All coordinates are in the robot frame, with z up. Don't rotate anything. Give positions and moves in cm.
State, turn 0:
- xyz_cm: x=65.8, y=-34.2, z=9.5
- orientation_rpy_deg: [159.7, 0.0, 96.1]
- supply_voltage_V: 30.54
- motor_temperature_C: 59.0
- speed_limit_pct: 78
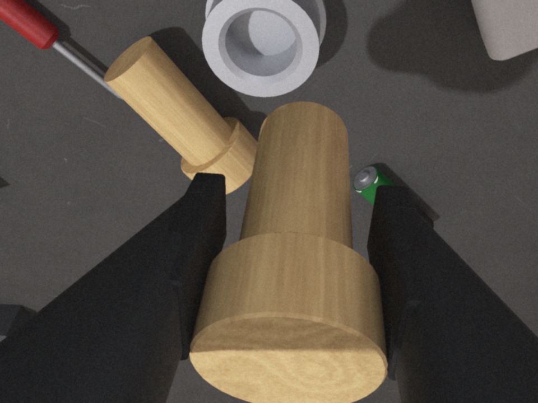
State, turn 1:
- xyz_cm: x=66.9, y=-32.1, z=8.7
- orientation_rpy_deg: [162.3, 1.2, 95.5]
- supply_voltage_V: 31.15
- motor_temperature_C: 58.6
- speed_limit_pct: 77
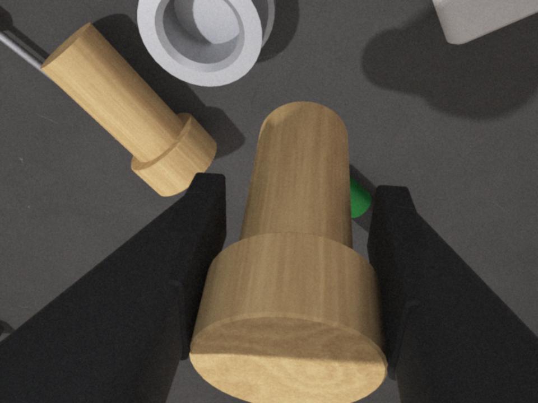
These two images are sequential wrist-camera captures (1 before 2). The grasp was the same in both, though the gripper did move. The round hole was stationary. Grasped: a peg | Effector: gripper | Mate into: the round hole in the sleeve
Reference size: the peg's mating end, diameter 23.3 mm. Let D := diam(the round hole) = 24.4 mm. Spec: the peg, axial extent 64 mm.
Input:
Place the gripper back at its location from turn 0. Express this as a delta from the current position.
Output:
x=-1.1, y=-2.1, z=0.8
